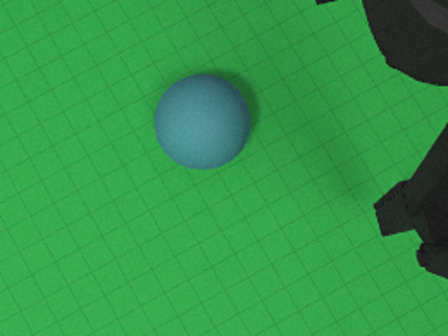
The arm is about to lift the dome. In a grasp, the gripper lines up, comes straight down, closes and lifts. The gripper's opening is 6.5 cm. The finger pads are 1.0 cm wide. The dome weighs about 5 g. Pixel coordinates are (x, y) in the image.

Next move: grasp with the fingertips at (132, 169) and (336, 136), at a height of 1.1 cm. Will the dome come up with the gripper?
No.
